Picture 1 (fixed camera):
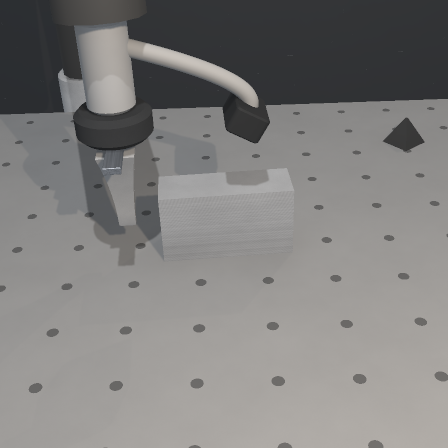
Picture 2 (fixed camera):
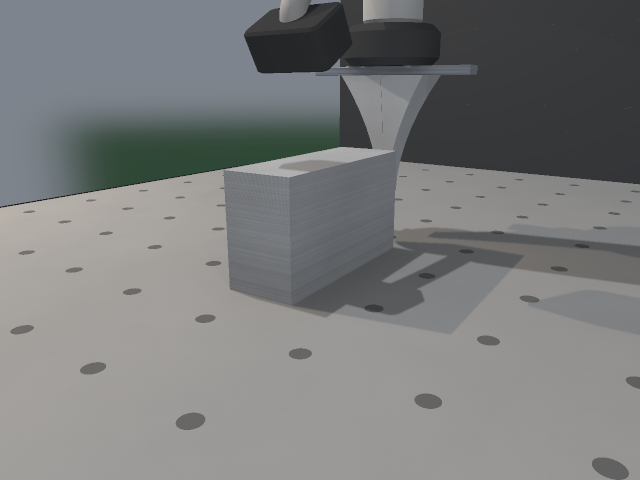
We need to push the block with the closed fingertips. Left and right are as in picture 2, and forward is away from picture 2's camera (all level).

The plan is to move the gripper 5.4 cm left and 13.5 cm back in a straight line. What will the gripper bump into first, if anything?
The block
